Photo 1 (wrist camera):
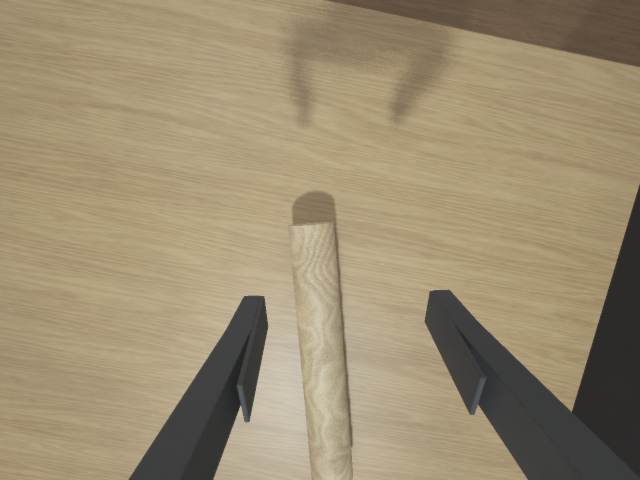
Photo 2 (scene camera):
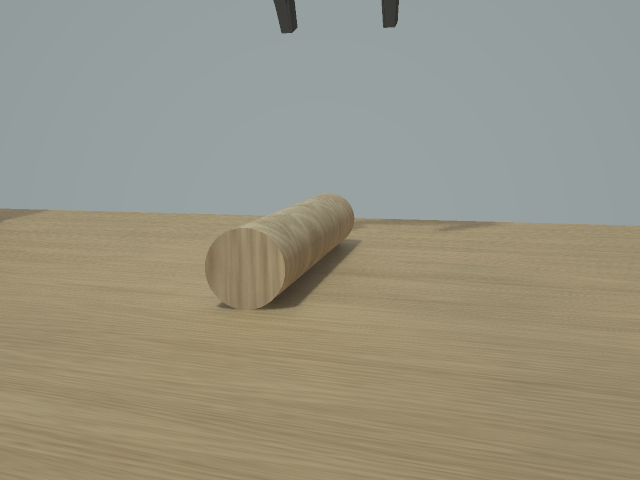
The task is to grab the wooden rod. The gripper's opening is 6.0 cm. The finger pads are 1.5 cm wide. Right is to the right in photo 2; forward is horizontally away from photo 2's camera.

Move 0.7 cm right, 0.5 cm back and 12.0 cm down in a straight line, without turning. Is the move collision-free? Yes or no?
No
